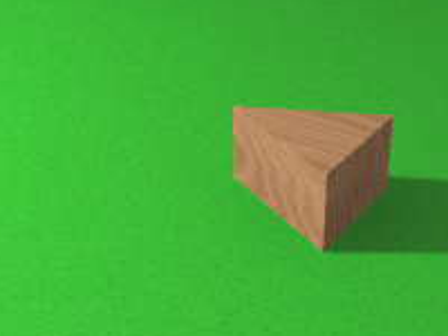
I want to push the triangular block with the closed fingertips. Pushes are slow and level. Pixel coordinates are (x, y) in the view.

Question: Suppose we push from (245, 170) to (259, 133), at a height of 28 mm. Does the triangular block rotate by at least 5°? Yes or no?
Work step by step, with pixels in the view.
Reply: In the view, it goes mostly up.
The center of mass is at (315, 168). Projected to the push's height, it's at (315, 152).
The push's line passes left of the center of mass.
Pushing up, left of the center of mass, turns it clockwise.
Answer: Yes
